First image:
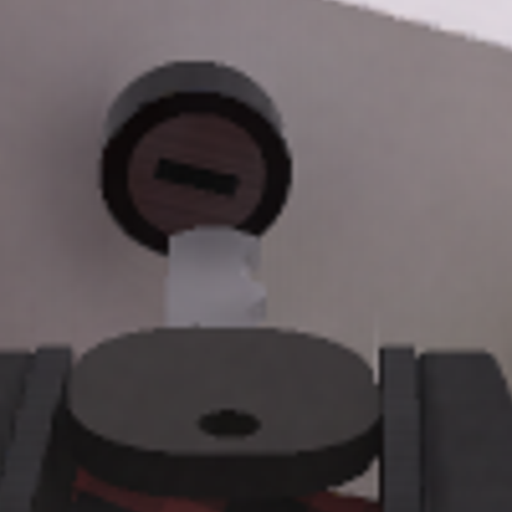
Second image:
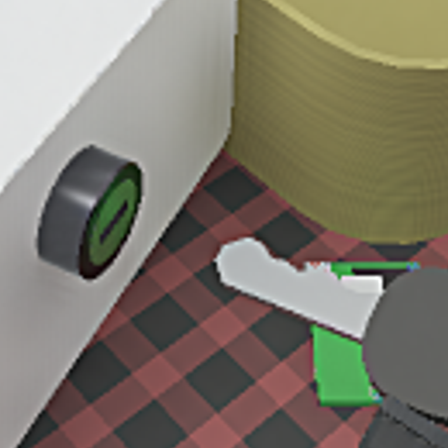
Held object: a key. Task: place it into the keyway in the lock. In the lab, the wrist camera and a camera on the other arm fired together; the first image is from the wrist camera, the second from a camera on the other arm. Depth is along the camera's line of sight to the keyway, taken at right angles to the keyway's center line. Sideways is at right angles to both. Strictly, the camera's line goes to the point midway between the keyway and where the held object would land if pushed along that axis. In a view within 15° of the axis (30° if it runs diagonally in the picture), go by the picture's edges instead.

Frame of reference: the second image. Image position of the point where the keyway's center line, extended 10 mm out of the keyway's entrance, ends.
(168, 245)

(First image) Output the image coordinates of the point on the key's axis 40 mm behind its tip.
(227, 429)

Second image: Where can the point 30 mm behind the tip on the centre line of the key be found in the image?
(400, 327)

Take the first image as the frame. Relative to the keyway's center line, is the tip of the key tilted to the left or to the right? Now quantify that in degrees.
right, 1°

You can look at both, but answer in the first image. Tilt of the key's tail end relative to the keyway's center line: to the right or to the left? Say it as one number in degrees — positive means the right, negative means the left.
-1

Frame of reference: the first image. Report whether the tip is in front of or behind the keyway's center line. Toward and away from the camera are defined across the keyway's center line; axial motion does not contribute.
in front

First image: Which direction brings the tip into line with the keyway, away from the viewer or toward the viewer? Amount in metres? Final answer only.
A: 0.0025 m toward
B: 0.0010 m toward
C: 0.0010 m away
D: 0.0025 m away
D

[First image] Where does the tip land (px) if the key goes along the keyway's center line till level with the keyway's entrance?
(204, 154)

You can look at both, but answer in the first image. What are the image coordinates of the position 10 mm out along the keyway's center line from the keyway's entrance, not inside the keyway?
(201, 219)

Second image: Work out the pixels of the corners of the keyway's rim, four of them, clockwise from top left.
(127, 198), (127, 208), (99, 246), (99, 236)

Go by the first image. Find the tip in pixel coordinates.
(214, 237)

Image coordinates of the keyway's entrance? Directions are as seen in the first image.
(197, 177)

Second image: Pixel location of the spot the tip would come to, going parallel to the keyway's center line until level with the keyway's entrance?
(113, 210)

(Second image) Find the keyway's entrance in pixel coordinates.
(113, 221)

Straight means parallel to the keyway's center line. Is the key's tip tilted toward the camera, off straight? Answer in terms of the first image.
No.

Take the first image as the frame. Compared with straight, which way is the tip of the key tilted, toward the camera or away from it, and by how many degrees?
Away from the camera, 9°

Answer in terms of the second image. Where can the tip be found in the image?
(221, 256)

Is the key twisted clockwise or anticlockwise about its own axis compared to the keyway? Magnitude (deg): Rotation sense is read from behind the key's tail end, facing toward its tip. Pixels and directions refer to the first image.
anticlockwise, 14°

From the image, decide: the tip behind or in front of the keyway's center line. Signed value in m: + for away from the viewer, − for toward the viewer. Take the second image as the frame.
-0.0022

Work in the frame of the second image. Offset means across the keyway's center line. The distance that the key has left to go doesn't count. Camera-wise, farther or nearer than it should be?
Nearer
